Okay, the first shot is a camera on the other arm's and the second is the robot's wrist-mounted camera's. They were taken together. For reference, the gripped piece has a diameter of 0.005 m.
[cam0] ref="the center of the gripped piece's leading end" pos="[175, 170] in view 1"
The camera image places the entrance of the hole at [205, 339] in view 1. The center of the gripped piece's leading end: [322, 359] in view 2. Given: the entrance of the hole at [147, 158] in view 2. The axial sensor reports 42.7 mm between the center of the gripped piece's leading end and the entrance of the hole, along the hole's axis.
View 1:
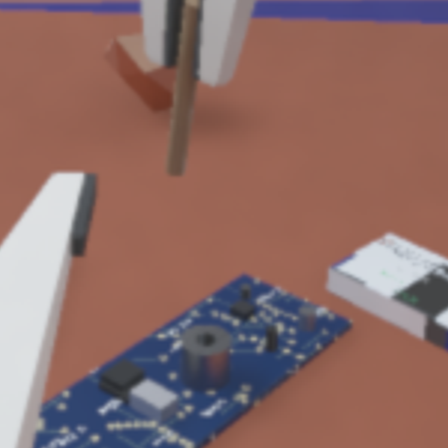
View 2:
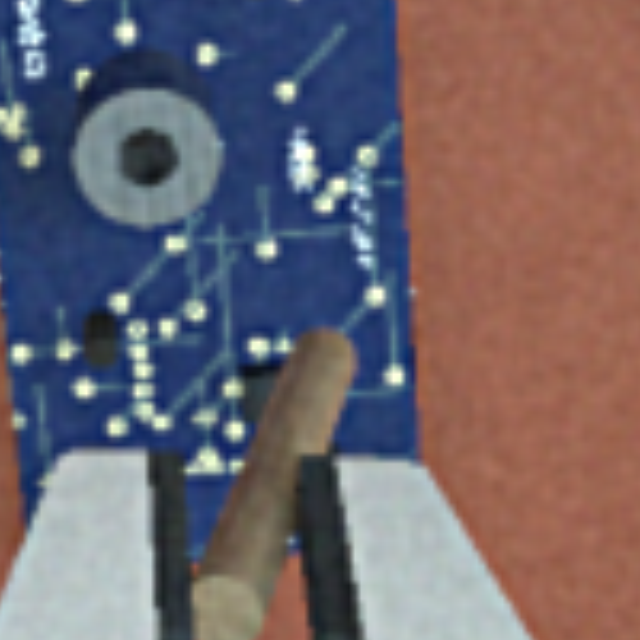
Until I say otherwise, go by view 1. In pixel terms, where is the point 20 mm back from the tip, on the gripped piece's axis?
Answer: [183, 102]
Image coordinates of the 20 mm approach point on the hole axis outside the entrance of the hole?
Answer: [207, 270]
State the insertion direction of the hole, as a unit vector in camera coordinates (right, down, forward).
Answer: [-0.02, 0.93, 0.37]
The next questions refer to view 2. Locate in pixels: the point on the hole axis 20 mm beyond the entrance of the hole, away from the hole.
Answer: [154, 243]
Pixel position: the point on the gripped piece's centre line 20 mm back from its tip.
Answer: [285, 455]
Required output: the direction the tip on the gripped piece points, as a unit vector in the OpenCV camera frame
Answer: [0.22, -0.28, 0.93]
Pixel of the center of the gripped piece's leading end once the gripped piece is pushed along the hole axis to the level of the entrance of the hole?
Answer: [283, 160]
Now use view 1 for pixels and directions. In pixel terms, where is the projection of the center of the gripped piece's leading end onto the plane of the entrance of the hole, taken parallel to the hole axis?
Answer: [173, 319]
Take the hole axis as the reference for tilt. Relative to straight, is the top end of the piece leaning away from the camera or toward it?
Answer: It leans 12 degrees toward the camera.
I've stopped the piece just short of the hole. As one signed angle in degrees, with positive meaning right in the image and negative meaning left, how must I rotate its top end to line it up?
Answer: -5°
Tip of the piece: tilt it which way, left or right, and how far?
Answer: 5° to the right
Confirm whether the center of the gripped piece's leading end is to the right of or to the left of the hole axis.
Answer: Left
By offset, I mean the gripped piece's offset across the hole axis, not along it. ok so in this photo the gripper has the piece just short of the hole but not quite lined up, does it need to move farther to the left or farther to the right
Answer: farther to the right
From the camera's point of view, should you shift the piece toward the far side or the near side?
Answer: The near side
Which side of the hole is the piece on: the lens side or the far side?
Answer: the far side
